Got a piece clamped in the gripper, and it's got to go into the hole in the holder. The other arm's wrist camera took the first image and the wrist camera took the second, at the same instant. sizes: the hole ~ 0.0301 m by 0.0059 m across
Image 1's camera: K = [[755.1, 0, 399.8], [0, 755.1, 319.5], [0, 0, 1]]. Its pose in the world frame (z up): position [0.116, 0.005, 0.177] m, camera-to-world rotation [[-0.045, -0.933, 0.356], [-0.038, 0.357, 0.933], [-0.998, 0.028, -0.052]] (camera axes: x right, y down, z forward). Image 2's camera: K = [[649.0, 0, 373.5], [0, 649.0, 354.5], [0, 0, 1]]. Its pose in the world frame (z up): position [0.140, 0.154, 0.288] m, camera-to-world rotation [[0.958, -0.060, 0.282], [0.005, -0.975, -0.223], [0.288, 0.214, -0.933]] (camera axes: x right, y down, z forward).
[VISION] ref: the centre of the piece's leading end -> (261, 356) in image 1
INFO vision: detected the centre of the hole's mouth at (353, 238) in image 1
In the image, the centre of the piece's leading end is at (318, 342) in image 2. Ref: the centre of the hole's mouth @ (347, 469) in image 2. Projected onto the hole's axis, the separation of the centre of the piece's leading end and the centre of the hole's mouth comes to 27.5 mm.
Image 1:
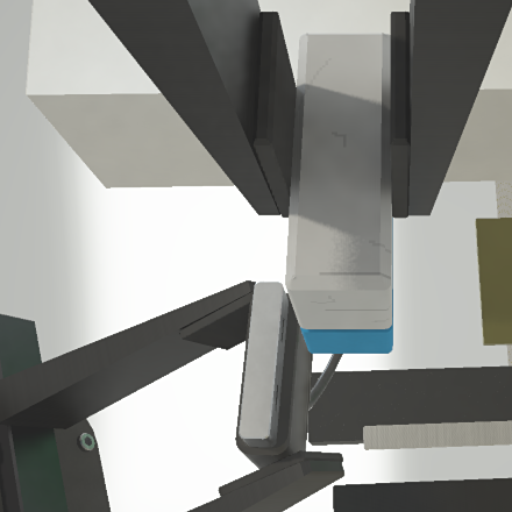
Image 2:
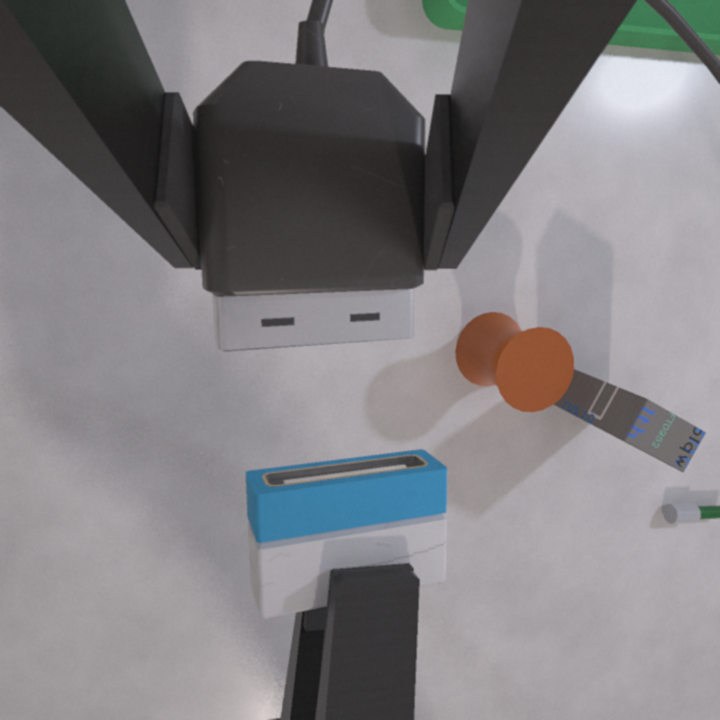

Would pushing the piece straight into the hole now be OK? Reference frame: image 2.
No. Move the piece 4.4 mm to the right and 19.7 mm away from the viewer. Then slide it straight in.
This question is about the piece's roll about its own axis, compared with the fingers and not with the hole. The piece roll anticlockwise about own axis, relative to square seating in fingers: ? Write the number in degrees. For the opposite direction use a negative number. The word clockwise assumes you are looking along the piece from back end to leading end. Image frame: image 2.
20
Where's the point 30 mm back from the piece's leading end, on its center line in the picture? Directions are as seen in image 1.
(285, 399)
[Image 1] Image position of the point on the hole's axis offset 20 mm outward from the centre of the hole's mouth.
(359, 291)
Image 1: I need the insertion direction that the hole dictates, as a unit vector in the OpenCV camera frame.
[0.00, -0.36, -0.93]
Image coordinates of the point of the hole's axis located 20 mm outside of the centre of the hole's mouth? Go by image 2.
(345, 364)
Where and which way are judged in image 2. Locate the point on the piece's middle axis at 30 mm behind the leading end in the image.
(313, 130)
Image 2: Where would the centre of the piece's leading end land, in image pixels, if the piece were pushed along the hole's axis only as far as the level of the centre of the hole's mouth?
(321, 515)
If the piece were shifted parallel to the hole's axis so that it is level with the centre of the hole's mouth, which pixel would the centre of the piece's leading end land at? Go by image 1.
(228, 297)
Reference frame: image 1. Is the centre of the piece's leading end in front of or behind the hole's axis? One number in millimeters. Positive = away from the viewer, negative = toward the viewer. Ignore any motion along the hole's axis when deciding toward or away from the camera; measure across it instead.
-3.3
